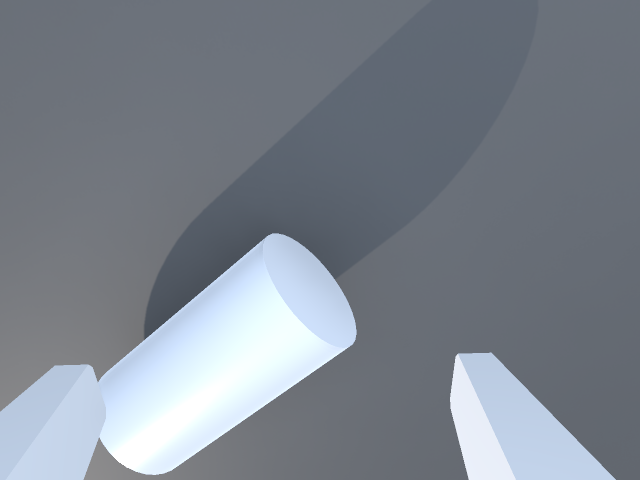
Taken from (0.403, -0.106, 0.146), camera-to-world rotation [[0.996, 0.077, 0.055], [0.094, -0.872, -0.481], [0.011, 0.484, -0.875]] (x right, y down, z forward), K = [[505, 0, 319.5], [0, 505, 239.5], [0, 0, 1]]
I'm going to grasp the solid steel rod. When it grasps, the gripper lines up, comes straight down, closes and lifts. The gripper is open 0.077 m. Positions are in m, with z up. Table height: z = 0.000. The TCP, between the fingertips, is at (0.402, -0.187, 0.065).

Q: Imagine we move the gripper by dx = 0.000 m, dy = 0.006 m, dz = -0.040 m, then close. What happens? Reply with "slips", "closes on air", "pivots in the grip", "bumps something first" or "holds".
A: slips
